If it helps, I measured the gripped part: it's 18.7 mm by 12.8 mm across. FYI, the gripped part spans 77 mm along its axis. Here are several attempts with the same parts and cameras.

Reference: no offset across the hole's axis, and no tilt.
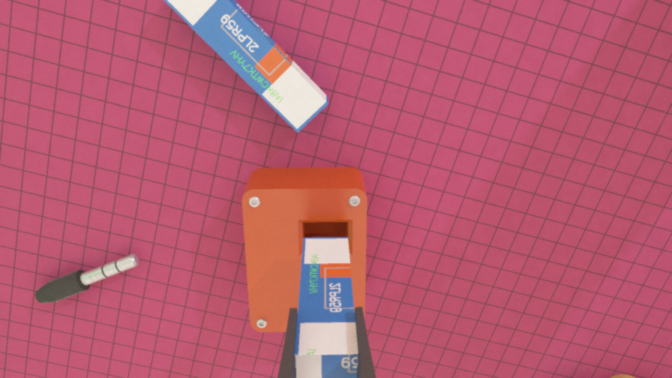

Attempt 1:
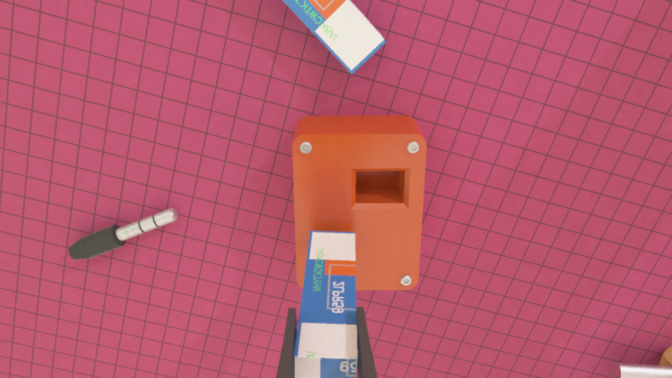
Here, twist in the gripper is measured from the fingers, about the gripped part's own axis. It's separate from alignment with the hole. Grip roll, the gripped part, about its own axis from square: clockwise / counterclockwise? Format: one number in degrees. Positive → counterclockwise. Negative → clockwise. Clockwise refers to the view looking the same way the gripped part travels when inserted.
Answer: -1.8
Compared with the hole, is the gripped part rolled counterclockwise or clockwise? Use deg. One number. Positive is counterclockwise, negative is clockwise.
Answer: -1.9
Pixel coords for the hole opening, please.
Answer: [380, 189]

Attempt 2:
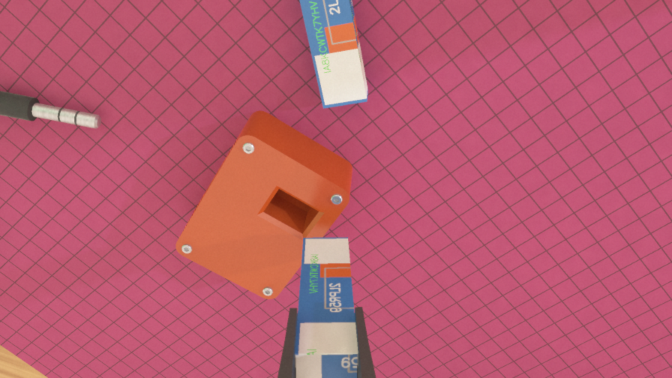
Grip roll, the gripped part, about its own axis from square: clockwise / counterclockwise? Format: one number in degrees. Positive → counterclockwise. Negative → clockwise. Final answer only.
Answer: 0.0
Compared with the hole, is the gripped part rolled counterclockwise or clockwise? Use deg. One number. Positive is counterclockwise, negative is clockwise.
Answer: 32.4
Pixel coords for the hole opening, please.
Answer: [290, 213]

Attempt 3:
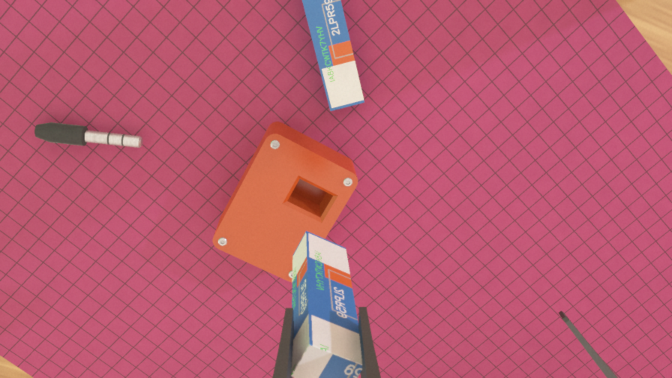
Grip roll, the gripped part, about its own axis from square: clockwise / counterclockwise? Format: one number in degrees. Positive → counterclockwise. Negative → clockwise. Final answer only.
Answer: -27.3
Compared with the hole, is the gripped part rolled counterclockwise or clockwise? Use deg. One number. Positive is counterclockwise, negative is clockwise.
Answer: 2.2
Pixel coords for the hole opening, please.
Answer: [310, 199]

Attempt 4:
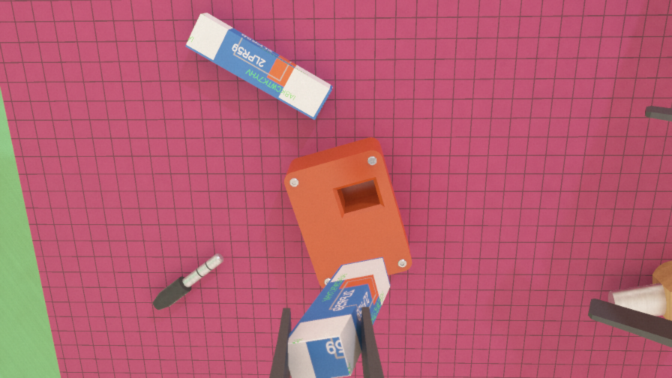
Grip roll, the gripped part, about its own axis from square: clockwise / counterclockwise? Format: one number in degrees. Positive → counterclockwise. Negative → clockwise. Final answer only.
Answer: 15.1
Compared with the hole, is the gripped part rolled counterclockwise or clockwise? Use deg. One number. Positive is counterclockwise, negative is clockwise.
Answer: -0.2
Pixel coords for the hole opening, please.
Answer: [358, 198]

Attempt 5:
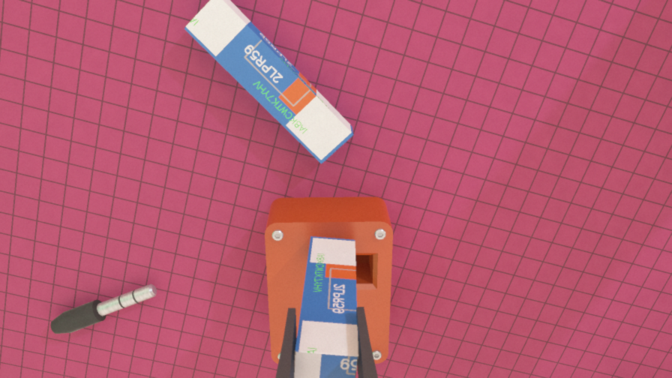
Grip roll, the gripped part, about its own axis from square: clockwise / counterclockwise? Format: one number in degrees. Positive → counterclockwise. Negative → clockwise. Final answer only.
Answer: -4.7
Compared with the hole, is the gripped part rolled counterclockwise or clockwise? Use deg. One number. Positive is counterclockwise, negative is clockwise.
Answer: -4.7
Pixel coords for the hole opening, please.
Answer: [349, 271]

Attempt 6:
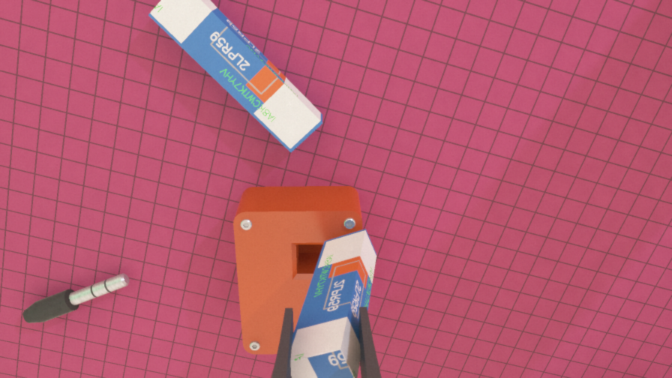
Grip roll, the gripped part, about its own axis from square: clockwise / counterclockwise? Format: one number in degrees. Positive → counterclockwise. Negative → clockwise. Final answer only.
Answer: 22.3
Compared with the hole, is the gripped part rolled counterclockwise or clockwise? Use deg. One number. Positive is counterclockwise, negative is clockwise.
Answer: 22.3
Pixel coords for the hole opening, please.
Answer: [319, 261]

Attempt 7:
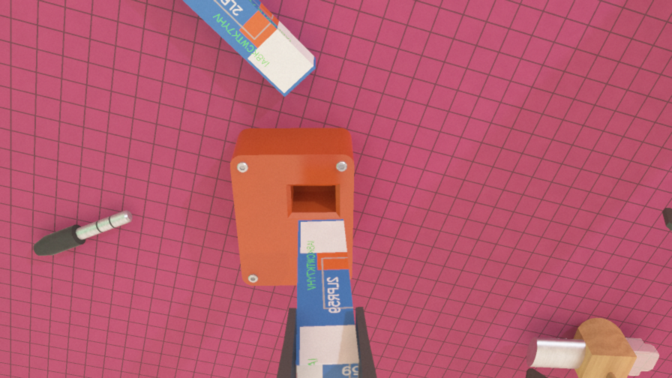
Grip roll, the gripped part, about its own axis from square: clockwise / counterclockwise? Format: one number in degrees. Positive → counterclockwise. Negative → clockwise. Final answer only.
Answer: 0.0
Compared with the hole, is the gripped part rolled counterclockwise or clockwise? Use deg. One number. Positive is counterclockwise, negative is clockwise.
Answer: 0.0
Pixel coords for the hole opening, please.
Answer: [313, 201]
